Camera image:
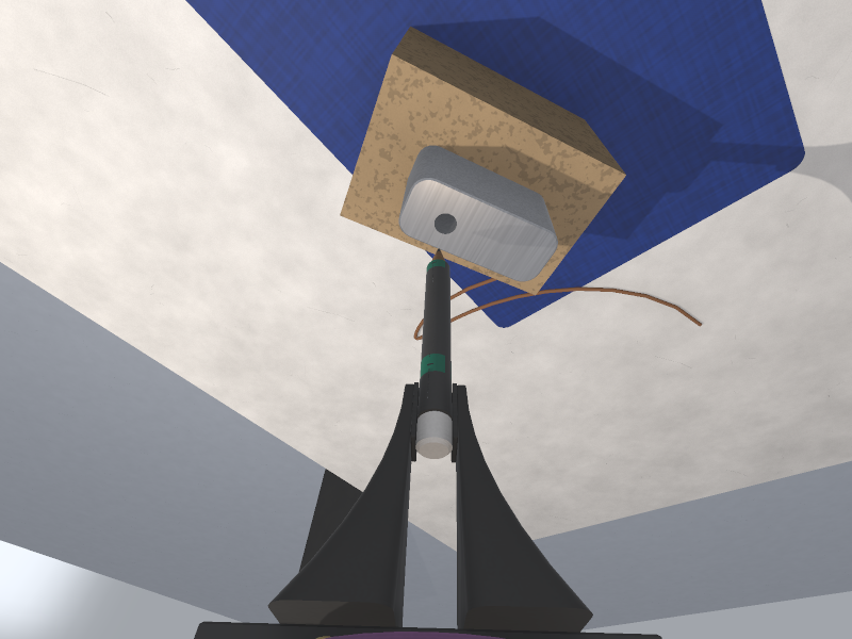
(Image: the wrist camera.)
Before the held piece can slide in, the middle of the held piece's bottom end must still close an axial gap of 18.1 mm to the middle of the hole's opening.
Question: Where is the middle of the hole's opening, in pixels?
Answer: (445, 223)
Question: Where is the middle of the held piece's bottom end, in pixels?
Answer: (438, 249)
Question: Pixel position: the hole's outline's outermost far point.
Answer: (444, 234)
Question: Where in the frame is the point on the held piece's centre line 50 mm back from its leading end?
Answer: (437, 319)
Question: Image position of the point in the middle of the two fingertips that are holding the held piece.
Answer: (435, 395)
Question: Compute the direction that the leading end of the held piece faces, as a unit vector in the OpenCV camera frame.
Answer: [0.02, -0.66, 0.75]
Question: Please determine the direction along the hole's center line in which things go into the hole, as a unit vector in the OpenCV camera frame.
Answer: [0.04, -0.66, 0.75]
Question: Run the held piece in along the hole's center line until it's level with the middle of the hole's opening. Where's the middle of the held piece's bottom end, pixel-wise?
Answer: (440, 230)
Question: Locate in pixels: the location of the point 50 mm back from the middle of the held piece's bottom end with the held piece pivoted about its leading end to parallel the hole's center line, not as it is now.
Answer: (434, 318)
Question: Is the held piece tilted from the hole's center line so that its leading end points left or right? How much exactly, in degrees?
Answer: left, 1 degree
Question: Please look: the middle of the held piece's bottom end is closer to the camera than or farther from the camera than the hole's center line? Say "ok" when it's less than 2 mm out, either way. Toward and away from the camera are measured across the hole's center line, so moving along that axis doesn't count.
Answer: farther
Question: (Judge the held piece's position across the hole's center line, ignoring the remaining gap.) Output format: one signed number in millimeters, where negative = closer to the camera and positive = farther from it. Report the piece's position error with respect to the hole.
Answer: 3.7
